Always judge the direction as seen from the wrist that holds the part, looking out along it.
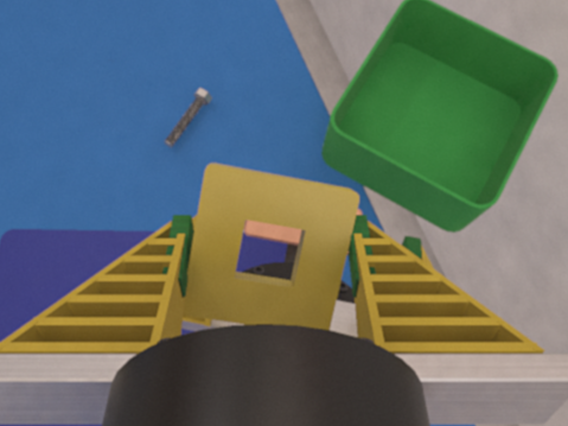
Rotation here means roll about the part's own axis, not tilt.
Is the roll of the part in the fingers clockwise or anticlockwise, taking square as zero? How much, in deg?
clockwise, 11 degrees
